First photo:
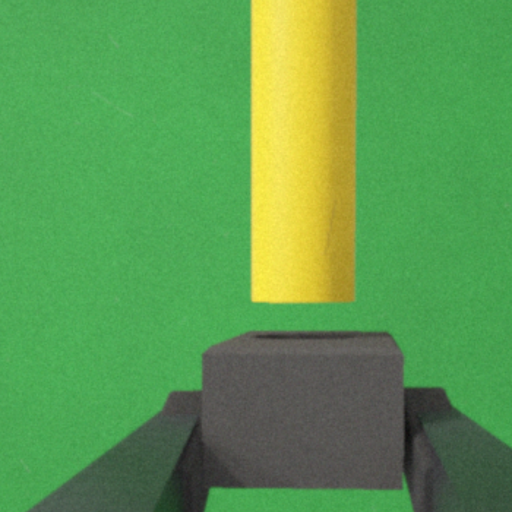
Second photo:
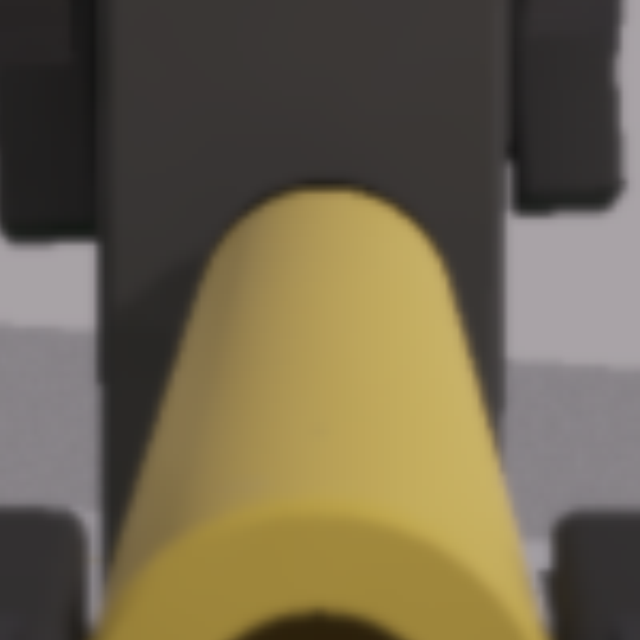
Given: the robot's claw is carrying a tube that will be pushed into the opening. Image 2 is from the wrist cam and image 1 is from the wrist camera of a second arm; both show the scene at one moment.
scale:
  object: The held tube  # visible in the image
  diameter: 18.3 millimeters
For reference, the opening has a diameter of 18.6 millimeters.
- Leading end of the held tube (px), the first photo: x=303, y=301
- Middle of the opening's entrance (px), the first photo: x=303, y=336
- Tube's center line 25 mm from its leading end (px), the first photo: x=304, y=160
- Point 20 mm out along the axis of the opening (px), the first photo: x=303, y=224
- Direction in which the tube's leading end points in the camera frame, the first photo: [0.00, 1.00, 0.06]
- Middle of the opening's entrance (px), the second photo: x=325, y=305
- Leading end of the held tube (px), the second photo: x=325, y=317
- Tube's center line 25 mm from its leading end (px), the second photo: x=324, y=360
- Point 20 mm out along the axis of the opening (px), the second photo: x=325, y=338
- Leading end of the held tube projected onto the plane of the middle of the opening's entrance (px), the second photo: x=325, y=306
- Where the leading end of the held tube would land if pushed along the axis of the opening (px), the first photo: x=303, y=336
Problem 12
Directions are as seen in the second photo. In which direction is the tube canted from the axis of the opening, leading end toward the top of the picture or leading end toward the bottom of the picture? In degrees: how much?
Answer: 0°
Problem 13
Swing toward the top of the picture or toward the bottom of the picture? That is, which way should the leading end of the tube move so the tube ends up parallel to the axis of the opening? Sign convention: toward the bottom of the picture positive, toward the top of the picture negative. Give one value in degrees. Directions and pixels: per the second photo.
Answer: 0
